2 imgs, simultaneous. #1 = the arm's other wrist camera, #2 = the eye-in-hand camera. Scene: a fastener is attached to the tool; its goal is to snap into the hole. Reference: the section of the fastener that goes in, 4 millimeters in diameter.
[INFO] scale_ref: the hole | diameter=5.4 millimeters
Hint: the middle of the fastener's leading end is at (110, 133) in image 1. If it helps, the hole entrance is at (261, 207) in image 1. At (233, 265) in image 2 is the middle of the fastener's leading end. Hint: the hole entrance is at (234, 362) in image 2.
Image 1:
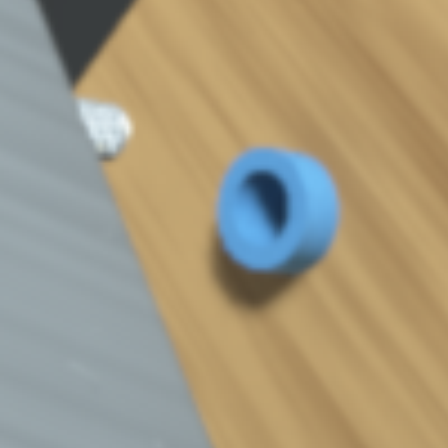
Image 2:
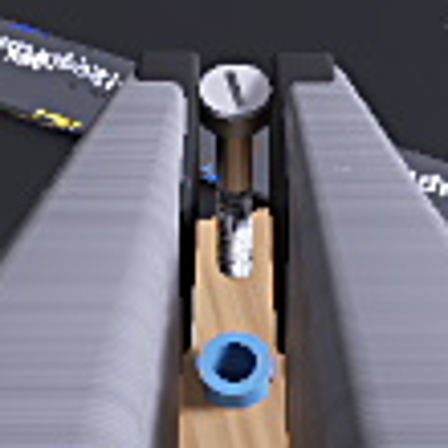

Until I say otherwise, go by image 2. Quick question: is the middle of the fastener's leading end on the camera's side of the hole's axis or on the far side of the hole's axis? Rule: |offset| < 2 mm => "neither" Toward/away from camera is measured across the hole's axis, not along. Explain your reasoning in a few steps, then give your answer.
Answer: Image 2: leading end at (233, 265), hole at (234, 362)
Image 1: leading end at (110, 133), hole at (261, 207)
Let g be the gap along the axis, d the offset away from image 2's camera, and s the offset to the right in image 2
s ≈ -0.1 mm
In image 2 it looks 10.5 mm out along the axis: 0.53 g + 0.85 d = 10.5
In image 1 it looks -3.1 mm across the axis (down is positive): -0.78 d - 0.63 s = -3.1
Solving: g = 13.3 mm, d = 4.1 mm
Answer: Far side
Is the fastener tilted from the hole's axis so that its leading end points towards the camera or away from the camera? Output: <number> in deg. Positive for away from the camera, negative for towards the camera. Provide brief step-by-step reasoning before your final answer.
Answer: If it were straight, the fastener would be seen about 37° from end-on
It's seen about 37° from end-on
Its back end leans 37 - 37 = 0°
Answer: 0
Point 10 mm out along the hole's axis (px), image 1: (163, 189)
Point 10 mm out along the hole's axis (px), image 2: (234, 312)
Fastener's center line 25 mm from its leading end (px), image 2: (234, 108)
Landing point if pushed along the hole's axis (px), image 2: (233, 332)
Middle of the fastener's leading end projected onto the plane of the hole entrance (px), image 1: (239, 159)
